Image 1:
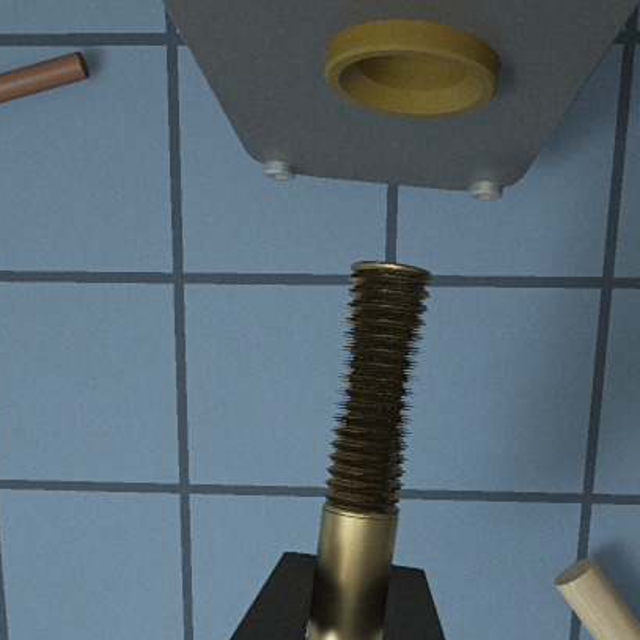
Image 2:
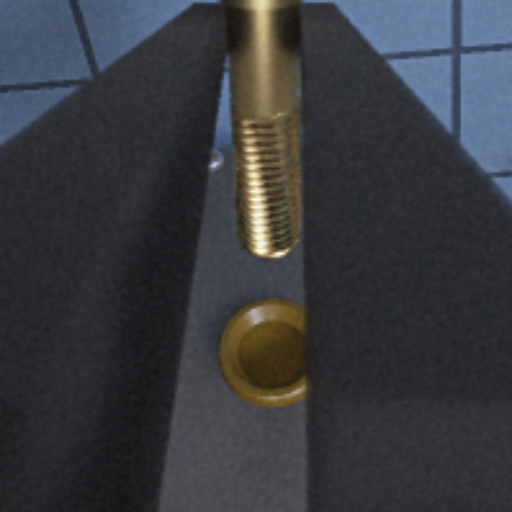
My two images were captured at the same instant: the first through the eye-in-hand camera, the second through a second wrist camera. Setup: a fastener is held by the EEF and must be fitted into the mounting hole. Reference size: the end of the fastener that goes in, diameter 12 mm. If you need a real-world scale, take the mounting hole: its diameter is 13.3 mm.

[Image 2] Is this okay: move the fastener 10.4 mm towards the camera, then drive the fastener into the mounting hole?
Yes. It's already straight, so go ahead.

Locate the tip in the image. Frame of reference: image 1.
(391, 268)

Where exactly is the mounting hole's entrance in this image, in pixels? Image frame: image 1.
(409, 87)

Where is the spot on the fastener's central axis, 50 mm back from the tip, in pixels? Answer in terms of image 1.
(347, 609)

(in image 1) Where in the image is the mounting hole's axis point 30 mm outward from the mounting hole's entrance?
(381, 345)

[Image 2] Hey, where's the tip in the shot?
(268, 234)

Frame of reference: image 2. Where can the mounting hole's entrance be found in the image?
(272, 345)

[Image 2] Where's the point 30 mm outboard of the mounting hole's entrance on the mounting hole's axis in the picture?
(266, 241)

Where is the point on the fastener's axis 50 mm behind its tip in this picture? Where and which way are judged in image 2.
(263, 16)

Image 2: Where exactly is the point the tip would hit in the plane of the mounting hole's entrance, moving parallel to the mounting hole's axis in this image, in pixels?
(271, 296)

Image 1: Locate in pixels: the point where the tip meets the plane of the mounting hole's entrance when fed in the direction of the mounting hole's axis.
(408, 118)

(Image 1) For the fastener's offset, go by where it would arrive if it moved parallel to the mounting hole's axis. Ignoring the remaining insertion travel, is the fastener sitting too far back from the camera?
Yes.

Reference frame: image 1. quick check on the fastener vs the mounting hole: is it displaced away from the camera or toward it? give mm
away from the camera, 10.4 mm

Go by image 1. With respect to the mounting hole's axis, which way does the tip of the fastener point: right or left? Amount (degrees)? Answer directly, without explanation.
Right, 1°

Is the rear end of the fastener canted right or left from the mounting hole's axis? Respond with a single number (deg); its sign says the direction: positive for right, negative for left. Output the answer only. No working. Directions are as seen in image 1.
-1
